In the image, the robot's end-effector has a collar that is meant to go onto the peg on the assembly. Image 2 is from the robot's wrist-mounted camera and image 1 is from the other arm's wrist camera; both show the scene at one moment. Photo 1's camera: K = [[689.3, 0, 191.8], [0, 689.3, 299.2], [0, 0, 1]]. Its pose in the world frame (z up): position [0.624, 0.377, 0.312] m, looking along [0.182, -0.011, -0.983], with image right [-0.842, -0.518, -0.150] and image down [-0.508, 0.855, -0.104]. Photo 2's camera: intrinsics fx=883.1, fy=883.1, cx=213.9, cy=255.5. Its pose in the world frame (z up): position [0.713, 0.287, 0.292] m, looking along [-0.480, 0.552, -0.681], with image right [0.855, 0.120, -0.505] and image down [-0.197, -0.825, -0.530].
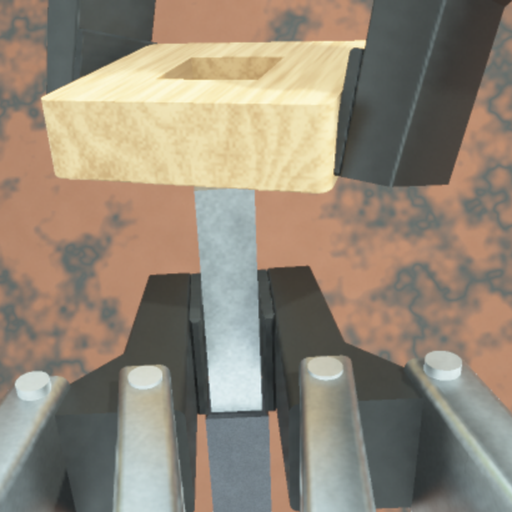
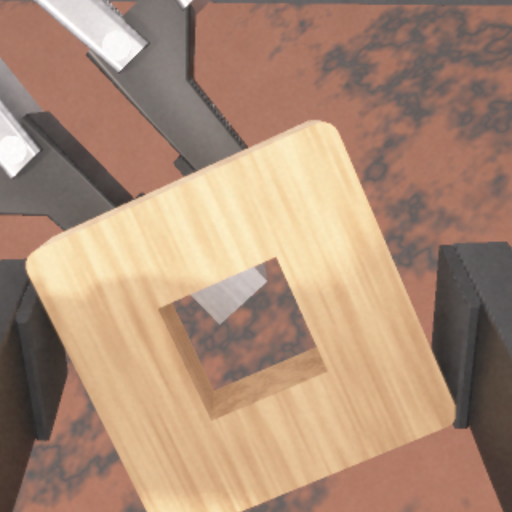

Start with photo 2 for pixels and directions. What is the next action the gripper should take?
Roll the collar 19° counterclockwise, as seen from its tail end. Move the collar 3.2 mm left and 4.4 mm up in the image. Then push it straight on.

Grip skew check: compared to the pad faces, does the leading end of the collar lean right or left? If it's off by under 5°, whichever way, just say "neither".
neither

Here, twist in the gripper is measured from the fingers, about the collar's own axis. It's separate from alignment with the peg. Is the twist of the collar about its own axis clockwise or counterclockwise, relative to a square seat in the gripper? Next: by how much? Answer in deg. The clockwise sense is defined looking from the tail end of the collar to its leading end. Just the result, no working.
Counterclockwise, 22°
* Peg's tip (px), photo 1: [223, 178]
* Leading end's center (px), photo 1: [225, 140]
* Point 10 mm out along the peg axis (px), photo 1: [220, 118]
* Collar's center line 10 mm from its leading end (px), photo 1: [222, 80]
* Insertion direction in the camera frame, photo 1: [0.08, 0.87, 0.49]
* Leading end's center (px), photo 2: [242, 317]
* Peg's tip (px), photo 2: [220, 279]
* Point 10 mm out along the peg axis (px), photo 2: [219, 295]
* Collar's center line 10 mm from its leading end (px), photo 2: [243, 336]
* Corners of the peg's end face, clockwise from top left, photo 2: [174, 278], [222, 234], [267, 281], [219, 324]
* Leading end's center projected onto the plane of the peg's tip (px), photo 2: [242, 309]
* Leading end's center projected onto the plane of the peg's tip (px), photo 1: [227, 167]

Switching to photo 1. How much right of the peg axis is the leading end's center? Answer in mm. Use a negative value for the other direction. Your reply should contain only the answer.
0.7
